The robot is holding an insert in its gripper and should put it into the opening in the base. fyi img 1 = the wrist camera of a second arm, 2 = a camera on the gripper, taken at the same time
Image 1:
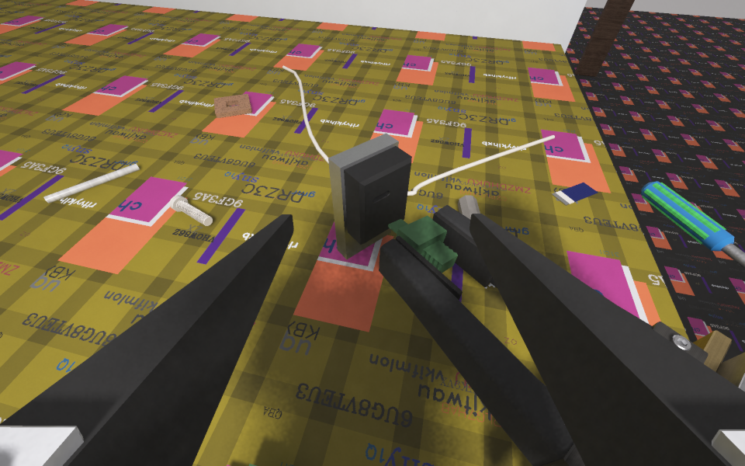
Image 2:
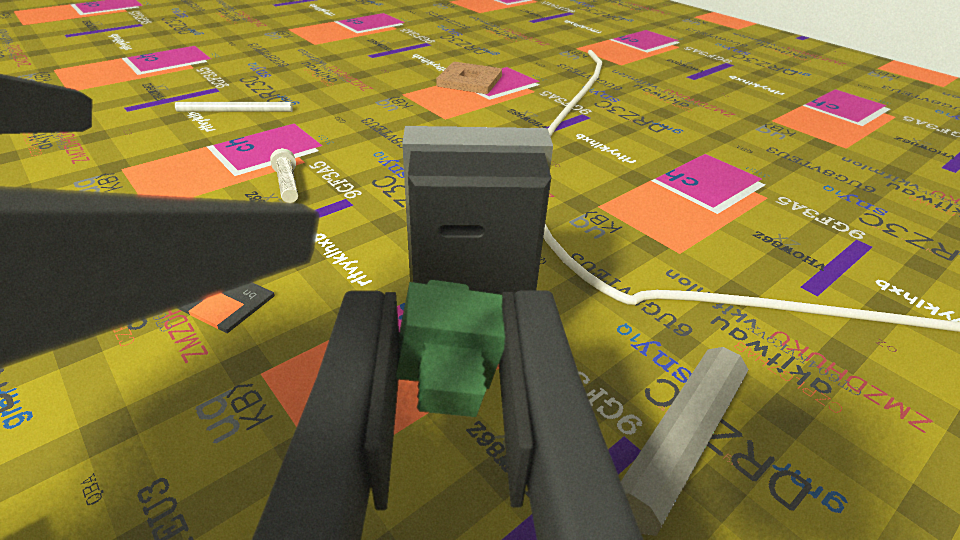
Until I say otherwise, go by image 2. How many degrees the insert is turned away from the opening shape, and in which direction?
11° clockwise
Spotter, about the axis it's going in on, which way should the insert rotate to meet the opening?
Counterclockwise
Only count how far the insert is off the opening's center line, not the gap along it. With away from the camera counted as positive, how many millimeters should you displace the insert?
-6 mm
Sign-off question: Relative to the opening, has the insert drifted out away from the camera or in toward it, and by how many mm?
Out away from the camera, 6 mm
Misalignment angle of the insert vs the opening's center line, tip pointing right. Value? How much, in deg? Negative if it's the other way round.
-1
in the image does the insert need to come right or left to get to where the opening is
right
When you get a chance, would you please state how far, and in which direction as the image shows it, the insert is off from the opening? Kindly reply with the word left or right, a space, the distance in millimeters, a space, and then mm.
left 4 mm
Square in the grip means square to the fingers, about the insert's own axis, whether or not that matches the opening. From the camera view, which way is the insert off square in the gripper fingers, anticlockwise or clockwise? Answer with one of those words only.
clockwise
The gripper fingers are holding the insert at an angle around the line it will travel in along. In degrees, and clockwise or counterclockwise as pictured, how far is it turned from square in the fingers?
11 degrees, clockwise
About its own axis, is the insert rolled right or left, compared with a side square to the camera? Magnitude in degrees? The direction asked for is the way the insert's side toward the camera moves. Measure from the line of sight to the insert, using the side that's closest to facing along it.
12° right
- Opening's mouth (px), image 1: (381, 196)
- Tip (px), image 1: (394, 222)
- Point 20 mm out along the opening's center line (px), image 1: (405, 216)
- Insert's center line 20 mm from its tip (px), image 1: (420, 243)
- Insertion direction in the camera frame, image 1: [-0.63, -0.58, 0.51]
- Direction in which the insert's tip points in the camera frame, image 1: [-0.65, -0.56, 0.52]
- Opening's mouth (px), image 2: (461, 231)
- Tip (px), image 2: (448, 284)
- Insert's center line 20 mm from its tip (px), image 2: (449, 339)
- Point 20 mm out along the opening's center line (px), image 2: (462, 277)
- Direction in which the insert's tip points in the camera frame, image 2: [-0.06, -0.62, 0.79]
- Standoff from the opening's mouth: 16 mm
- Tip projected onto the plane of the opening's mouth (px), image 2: (448, 248)
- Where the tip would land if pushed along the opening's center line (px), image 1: (376, 207)
